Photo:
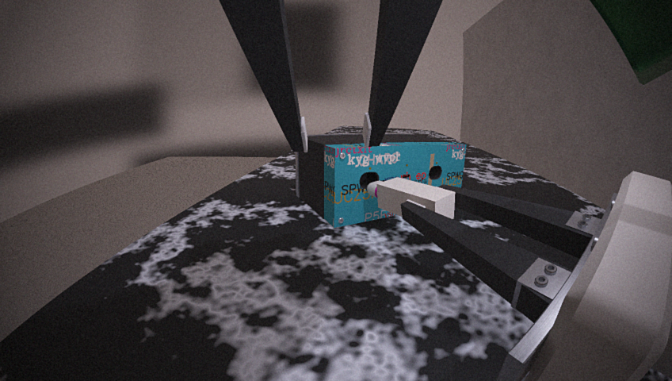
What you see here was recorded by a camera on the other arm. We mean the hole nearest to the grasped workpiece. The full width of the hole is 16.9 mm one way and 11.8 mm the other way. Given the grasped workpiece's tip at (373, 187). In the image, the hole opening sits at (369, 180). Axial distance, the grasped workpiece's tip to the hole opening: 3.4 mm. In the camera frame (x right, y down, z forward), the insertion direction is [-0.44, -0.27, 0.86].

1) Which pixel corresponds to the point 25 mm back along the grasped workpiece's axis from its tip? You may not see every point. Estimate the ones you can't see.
(395, 194)
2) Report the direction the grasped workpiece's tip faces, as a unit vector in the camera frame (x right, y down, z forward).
[-0.53, -0.21, 0.82]
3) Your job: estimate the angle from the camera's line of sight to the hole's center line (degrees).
36
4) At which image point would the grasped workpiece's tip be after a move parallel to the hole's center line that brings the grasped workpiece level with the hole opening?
(370, 186)
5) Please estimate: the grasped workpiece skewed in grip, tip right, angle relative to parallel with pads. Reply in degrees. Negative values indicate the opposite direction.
-7
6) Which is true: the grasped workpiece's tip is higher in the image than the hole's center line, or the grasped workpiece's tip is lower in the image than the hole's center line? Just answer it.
lower
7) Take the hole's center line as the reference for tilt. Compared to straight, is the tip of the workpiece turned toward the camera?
Yes
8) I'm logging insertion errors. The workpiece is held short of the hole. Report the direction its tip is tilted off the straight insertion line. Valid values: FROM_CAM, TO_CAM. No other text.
TO_CAM
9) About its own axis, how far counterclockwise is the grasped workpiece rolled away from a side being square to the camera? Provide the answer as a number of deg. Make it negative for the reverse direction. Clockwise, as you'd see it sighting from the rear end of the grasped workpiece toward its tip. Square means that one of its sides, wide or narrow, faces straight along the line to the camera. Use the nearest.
28
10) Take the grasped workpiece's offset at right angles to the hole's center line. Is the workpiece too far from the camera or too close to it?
Too far from the camera, by 4 mm.
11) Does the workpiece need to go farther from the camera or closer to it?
Closer to the camera, by 4 mm.
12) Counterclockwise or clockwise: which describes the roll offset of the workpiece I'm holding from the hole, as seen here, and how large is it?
Counterclockwise, 7°.
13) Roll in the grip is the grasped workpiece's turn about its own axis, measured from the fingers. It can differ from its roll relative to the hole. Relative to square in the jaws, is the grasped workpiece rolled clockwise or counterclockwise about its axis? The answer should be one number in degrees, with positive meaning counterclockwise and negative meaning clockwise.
-6
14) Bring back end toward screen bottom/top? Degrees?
Toward screen bottom, 5°
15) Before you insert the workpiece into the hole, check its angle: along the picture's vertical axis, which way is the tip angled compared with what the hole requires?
Down
